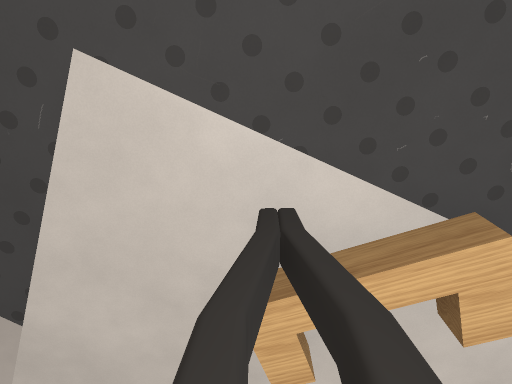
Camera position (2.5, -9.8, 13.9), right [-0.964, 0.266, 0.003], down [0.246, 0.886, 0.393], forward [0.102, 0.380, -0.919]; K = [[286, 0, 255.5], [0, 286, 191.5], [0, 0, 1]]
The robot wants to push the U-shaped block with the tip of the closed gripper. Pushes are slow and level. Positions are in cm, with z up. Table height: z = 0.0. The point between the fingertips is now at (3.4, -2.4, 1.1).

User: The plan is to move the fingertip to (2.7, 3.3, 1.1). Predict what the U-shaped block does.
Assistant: It slides, and turns counterclockwise by about 20° (seen from above).

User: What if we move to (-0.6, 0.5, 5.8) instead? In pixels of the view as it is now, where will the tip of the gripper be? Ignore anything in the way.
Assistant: (406, 326)

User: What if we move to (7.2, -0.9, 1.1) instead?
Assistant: (216, 265)
